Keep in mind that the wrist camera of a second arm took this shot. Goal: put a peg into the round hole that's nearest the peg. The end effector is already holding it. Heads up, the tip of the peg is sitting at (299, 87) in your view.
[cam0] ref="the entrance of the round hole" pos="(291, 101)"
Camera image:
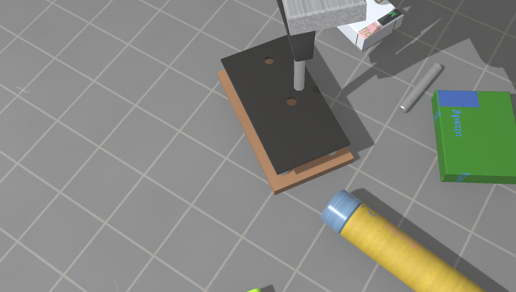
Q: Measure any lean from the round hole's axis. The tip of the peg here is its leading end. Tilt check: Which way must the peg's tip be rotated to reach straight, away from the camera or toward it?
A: The tip must be rotated 8.7° away from the camera.
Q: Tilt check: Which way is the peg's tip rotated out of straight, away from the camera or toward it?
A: The tip is rotated 8.7° toward the camera.
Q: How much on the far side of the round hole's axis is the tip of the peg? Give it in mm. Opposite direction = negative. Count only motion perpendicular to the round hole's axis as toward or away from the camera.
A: 0.7
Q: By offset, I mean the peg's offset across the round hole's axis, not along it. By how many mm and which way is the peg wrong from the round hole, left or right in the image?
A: 3.1 mm right
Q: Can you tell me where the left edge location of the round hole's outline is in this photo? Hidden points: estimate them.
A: (286, 100)
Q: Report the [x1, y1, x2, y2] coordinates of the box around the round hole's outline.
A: [286, 96, 296, 105]
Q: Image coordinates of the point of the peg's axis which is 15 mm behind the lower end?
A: (299, 63)
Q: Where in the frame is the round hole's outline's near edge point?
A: (291, 105)
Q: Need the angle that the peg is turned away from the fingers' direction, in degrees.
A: 6.4 deg
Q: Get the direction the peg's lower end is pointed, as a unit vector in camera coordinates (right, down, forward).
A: [0.05, 0.58, 0.81]
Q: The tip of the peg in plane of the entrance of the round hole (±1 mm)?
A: No
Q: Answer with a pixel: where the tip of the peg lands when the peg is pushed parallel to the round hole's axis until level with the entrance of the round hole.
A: (298, 100)
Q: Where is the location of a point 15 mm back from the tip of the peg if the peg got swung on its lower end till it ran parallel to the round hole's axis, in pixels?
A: (300, 67)
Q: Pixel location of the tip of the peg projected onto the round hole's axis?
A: (292, 88)
